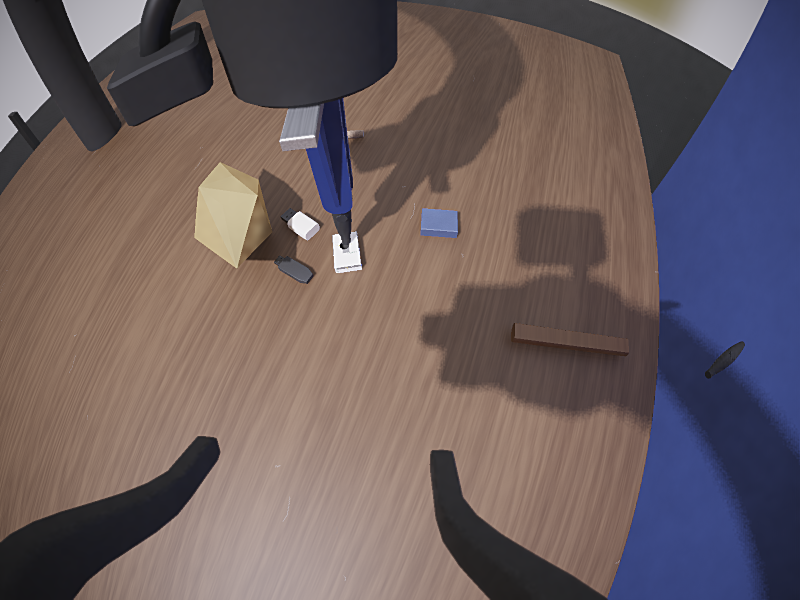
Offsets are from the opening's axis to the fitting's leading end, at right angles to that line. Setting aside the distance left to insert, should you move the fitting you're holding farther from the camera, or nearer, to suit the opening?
Nearer
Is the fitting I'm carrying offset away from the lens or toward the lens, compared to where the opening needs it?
It's offset away from the lens.
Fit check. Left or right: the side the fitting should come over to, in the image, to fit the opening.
Left
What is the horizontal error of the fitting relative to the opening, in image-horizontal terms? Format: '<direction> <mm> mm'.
right 2.1 mm
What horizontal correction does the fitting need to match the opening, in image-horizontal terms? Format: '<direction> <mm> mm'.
left 2.1 mm
